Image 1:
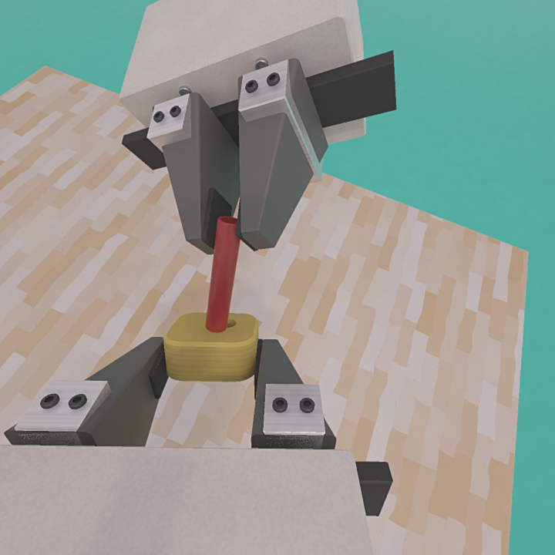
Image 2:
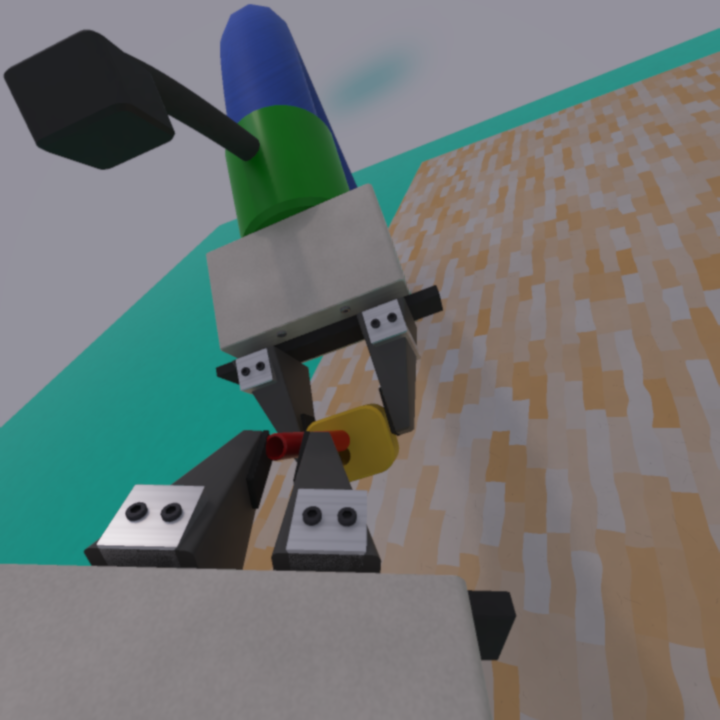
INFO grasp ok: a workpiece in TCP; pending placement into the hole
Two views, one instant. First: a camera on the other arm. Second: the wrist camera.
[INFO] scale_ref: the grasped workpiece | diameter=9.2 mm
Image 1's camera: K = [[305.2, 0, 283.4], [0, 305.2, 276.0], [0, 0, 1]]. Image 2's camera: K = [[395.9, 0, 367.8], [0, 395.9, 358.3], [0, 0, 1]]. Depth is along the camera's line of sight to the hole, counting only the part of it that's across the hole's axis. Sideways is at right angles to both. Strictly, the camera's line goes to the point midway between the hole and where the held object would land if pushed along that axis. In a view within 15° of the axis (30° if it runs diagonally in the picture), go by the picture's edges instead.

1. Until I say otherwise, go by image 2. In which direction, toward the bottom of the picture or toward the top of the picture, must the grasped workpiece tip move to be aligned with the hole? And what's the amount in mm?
5.7 mm down
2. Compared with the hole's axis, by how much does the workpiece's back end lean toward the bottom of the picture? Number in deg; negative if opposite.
-11
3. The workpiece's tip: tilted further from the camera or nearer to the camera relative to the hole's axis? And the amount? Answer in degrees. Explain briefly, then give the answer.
Tip at (340, 440)
30 mm back along its center line: (303, 444)
If it were straight, that would be at (319, 451)
The difference has a component of 10.8 px further from the camera
At about 2.56 px/mm, that's 10.8 / 2.56 = 4.2 mm
Its back end leans asin(4.2 / 30) = 8° that way, so its tip points nearer to the camera
=> 8° nearer
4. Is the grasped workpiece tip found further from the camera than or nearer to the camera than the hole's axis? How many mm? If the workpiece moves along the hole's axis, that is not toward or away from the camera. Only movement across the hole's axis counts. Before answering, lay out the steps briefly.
Image 2: tip at (340, 440), hole at (340, 455)
Image 1: tip at (216, 326), hole at (225, 323)
Let g be the gap along the axis, d the offset away from image 2's camera, and s the offset downward in image 2
s ≈ -5.7 mm
In image 2 it looks -3.8 mm out along the axis: 0.32 g + 0.95 d + 0.05 s = -3.8
In image 1 it looks -0.9 mm out along the axis: 0.9 g + 0.02 d + 0.44 s = -0.9
Solving: g = 1.9 mm, d = -4.3 mm
=> 4.3 mm nearer
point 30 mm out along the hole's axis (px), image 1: (223, 259)
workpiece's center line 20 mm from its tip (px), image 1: (221, 285)
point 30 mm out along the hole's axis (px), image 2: (319, 470)
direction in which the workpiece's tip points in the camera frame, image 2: [0.40, 0.14, 0.90]
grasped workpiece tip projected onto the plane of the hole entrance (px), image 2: (341, 439)
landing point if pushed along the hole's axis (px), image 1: (216, 329)
